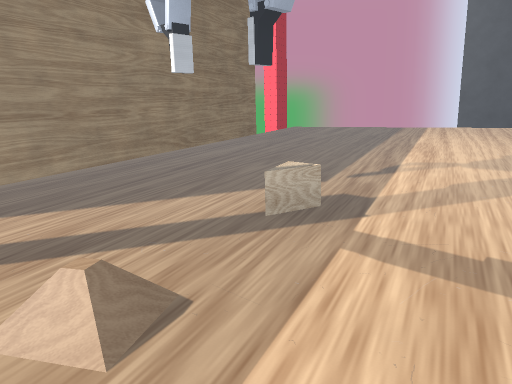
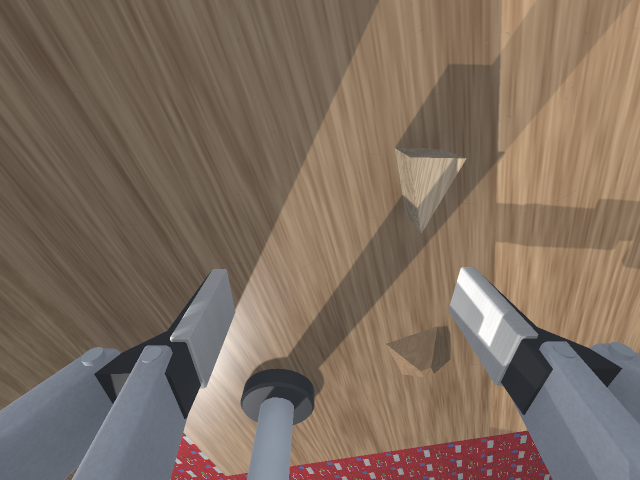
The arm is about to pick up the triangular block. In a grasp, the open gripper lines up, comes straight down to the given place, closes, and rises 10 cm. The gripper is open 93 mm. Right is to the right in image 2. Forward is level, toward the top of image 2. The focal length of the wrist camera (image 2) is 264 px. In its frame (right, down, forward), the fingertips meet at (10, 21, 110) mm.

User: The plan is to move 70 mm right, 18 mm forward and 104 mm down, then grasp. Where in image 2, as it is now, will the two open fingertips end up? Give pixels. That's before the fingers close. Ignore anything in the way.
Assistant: (363, 181) and (489, 180)

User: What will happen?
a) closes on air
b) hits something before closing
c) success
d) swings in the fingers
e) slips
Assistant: c

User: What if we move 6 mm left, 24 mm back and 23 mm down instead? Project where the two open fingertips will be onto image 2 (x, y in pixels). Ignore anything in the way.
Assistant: (240, 300) and (413, 298)

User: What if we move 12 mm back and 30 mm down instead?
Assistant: (251, 273) and (423, 272)
